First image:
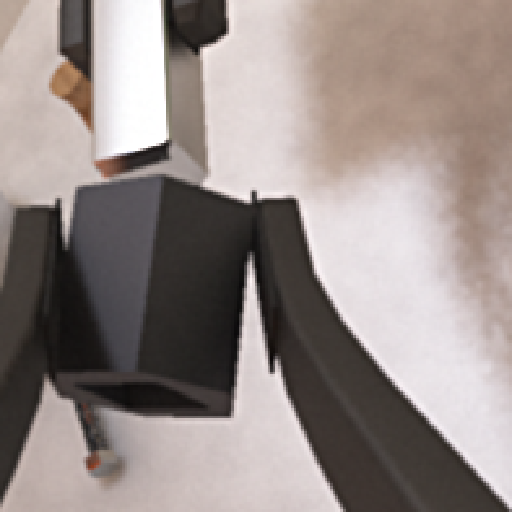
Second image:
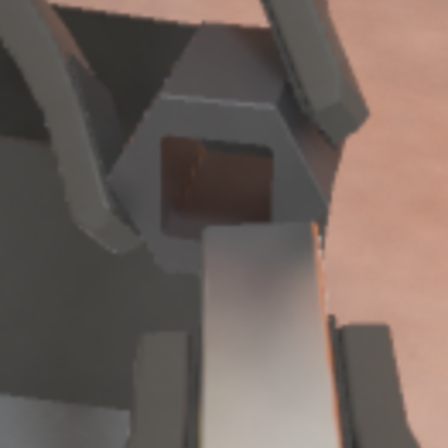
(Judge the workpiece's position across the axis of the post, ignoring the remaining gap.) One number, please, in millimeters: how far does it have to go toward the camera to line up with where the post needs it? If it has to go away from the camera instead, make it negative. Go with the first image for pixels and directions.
-7 mm
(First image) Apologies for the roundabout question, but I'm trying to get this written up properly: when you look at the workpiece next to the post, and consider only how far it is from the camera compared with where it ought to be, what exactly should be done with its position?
Move it farther from the camera
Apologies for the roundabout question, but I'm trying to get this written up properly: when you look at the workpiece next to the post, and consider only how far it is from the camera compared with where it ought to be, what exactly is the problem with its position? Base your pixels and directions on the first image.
It's too close to the camera
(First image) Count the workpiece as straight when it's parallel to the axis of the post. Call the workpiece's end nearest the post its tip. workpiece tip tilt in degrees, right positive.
9
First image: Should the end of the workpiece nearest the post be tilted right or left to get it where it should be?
left
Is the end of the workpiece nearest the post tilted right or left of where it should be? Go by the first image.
right
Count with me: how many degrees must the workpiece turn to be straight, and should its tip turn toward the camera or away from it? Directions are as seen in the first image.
5 degrees, away from the camera.
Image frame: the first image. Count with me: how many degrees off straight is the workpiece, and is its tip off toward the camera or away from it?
5 degrees, toward the camera.
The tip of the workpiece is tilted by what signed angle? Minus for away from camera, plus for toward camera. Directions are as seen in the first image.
+5°
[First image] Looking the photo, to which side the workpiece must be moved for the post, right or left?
Left
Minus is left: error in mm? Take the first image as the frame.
2 mm
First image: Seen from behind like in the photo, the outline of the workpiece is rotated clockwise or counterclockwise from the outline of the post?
counterclockwise
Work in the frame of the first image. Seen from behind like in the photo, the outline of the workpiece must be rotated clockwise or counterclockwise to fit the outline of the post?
clockwise
